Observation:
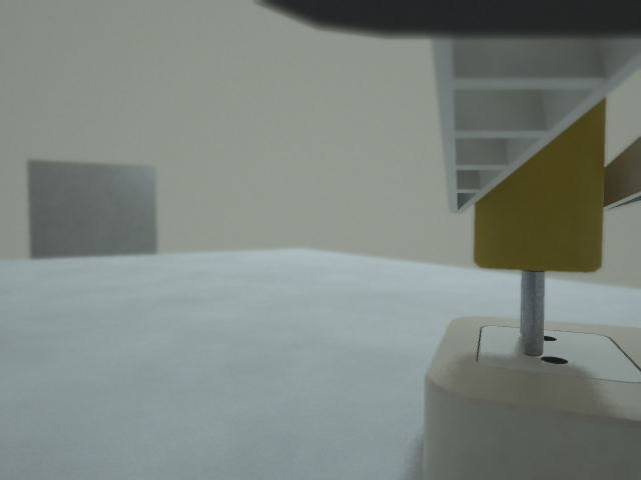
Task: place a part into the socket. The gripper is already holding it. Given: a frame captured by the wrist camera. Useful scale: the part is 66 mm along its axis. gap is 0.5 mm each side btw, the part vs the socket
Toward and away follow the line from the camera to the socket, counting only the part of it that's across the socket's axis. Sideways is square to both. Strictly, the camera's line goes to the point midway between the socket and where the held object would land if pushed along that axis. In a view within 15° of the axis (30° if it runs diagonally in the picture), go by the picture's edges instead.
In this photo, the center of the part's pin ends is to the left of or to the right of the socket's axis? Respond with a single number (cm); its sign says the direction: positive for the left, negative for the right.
0.4

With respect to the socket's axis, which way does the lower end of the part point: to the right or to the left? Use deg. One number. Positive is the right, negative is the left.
0

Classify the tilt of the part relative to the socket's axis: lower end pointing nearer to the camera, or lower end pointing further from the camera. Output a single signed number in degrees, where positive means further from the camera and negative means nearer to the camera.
-1

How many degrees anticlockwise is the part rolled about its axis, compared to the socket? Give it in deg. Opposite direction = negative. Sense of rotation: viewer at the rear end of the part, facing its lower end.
-2

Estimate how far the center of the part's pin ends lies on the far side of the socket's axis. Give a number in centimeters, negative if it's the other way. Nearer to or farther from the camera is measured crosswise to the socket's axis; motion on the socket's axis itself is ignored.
0.0

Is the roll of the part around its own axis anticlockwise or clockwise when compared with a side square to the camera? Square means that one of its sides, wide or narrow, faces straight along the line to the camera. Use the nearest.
Anticlockwise

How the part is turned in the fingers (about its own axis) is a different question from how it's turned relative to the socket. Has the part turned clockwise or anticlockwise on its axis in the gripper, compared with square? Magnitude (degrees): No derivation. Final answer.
Clockwise, 23 degrees
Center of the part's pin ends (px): (530, 344)
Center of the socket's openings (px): (549, 348)
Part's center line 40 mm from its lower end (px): (534, 176)
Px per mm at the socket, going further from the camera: 1.1
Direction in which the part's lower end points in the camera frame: [-0.01, 1.00, 0.03]
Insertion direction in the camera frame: [0.00, 1.00, 0.05]

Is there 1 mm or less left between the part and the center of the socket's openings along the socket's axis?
Yes
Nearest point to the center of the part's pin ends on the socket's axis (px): (549, 346)
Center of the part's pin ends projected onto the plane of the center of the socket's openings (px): (530, 346)
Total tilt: 1 degree
